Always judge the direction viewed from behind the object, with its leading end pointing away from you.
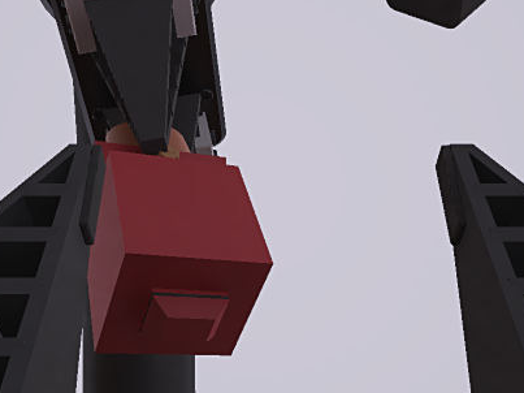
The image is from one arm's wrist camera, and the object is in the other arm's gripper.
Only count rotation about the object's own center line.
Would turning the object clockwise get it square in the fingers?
yes
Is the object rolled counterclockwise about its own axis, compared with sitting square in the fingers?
yes
